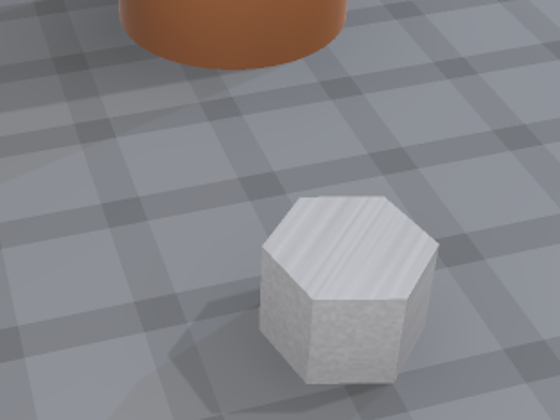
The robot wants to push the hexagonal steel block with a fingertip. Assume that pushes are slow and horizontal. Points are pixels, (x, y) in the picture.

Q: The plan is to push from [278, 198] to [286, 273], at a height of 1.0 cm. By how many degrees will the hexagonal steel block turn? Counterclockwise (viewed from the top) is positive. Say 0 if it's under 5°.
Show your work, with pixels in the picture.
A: In the picture, it goes mostly down.
The center of mass is at [345, 288]. Projected to the push's height, it's at [344, 297].
The push's line passes left of the center of mass.
Pushing down, left of the center of mass, turns it counterclockwise.
Answer: 31
